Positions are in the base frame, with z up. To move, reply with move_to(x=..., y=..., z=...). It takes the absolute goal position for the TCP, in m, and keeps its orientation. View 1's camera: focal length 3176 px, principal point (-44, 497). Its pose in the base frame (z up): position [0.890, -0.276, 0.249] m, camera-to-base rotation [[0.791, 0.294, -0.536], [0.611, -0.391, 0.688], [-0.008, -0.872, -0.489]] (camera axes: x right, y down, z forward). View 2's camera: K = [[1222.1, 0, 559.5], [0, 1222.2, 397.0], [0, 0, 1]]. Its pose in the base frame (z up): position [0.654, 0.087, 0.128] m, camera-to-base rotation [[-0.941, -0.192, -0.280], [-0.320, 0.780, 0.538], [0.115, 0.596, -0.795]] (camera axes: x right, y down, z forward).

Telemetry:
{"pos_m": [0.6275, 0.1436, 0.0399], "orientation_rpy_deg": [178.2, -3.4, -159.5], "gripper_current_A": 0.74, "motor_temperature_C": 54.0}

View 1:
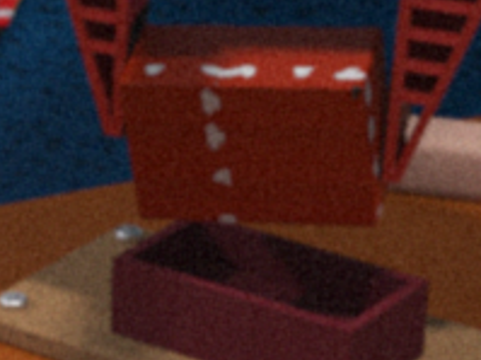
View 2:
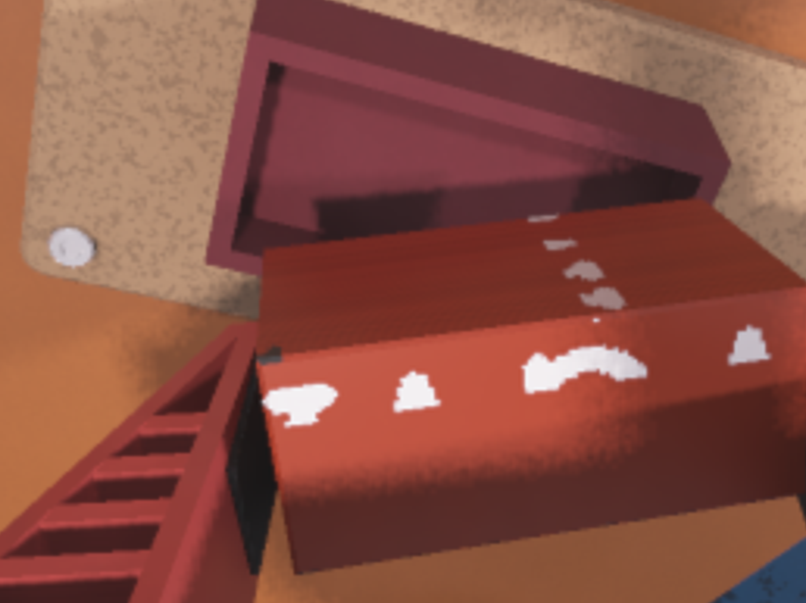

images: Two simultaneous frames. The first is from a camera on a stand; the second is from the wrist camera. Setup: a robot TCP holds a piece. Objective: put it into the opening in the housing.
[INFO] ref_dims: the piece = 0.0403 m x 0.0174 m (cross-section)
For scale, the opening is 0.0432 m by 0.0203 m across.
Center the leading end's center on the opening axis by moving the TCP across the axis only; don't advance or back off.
move_to(x=0.6305, y=0.1404, z=0.0399)
